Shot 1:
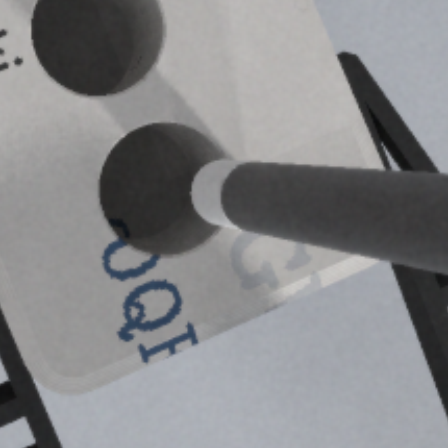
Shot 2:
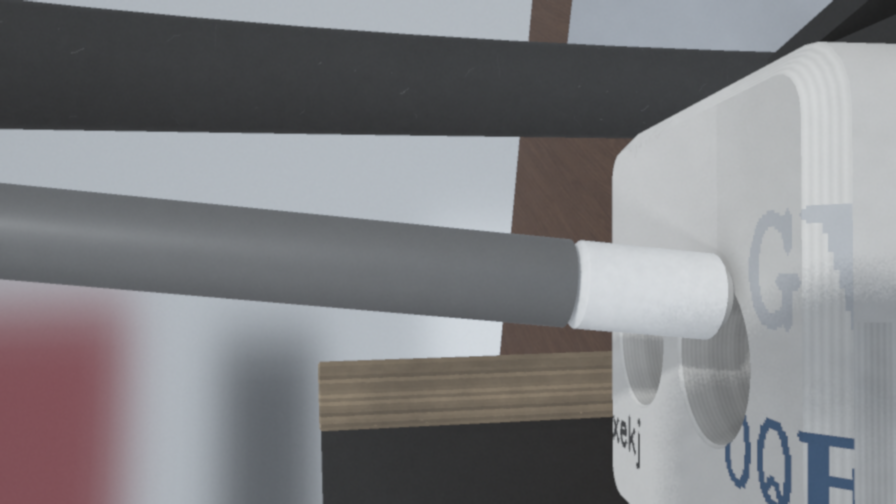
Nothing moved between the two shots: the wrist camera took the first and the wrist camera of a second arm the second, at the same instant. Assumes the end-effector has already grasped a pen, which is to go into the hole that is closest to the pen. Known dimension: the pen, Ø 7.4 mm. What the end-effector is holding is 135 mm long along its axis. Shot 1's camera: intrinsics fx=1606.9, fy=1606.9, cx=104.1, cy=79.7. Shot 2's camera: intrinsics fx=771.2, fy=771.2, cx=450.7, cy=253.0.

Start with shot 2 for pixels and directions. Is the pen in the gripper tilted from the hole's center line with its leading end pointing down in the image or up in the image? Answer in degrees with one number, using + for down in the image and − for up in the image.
5
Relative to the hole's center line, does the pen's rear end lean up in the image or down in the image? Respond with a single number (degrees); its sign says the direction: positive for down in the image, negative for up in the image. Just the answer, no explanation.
-5
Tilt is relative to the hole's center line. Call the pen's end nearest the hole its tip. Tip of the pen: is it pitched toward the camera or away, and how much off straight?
Away, 3°
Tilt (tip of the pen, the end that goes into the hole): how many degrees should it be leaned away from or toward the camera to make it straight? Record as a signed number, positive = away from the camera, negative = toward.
-3°
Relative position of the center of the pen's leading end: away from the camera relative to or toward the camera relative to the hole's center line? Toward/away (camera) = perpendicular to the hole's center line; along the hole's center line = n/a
toward
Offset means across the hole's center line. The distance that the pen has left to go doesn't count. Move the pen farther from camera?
Yes
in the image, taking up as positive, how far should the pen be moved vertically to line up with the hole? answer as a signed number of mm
-5 mm
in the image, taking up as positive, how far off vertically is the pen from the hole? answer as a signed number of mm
+5 mm
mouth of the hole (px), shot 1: (165, 188)
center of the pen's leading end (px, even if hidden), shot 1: (220, 192)
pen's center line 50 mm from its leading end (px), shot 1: (381, 214)
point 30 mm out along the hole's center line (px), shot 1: (207, 198)
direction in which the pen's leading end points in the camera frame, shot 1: [-0.19, 0.03, 0.98]
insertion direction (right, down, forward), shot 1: [-0.09, 0.04, 0.99]
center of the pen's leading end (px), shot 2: (718, 297)
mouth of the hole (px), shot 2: (709, 358)
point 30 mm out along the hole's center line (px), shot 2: (370, 361)
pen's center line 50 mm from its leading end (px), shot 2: (108, 241)
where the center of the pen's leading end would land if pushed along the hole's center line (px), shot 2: (722, 297)
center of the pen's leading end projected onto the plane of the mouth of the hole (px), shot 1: (220, 192)
